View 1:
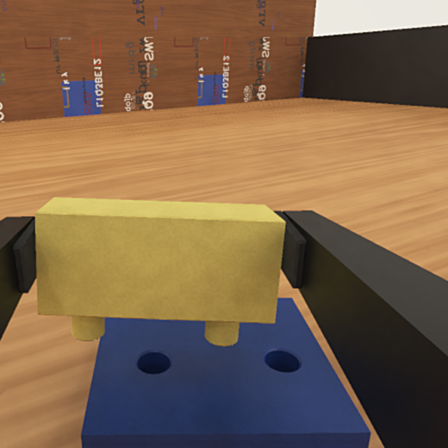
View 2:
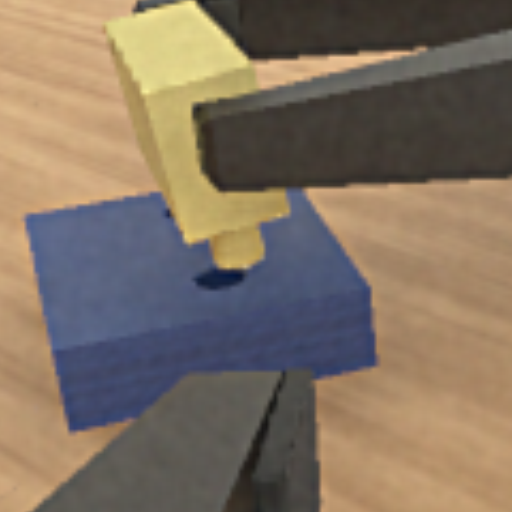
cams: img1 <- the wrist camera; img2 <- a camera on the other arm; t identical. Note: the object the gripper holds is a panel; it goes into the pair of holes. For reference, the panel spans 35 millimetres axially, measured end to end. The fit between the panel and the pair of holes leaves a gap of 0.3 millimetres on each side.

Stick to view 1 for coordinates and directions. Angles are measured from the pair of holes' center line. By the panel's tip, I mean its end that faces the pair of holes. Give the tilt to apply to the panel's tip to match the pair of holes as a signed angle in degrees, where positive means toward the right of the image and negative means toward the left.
+3°
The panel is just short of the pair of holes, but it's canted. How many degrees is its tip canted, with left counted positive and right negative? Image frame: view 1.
+3°
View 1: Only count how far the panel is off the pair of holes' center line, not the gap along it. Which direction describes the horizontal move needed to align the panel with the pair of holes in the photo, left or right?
Right
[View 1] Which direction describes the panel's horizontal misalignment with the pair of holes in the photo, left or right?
Left
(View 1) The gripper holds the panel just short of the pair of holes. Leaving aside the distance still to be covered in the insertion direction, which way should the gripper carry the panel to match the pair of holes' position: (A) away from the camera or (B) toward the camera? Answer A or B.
A
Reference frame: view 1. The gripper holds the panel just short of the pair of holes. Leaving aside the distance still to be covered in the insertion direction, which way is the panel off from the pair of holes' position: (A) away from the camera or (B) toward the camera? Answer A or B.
B
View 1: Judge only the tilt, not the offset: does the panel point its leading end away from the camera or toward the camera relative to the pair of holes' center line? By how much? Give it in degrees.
toward, 7°
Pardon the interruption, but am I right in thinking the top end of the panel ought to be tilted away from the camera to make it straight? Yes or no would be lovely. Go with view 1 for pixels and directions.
No
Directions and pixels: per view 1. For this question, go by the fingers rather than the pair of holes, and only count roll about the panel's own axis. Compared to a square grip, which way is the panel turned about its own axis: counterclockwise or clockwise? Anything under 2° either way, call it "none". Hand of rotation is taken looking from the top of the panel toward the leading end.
none
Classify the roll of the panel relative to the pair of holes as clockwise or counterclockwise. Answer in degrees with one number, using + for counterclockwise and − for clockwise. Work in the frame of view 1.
0
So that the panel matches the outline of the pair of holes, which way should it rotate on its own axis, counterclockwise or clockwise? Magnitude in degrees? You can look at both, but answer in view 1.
0°
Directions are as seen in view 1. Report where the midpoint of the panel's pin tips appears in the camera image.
(154, 336)
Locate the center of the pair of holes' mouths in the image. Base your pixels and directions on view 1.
(217, 360)
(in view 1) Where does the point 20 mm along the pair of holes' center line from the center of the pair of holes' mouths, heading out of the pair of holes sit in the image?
(219, 297)
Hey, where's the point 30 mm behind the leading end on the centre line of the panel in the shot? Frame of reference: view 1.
(158, 228)
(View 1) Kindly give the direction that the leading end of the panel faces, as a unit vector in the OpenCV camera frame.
[-0.03, 0.98, 0.21]
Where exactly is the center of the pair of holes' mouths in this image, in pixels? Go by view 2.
(202, 241)
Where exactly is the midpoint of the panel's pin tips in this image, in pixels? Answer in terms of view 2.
(222, 227)
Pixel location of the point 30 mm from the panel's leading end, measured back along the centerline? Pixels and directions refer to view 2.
(178, 70)
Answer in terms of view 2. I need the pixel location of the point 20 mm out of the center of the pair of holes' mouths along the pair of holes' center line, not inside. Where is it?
(187, 145)
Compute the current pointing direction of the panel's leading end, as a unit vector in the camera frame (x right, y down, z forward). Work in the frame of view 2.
[0.19, 0.87, 0.45]
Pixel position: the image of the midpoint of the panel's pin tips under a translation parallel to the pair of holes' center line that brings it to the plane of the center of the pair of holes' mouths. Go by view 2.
(228, 274)
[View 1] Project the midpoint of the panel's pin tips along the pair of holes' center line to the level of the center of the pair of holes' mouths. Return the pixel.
(155, 365)
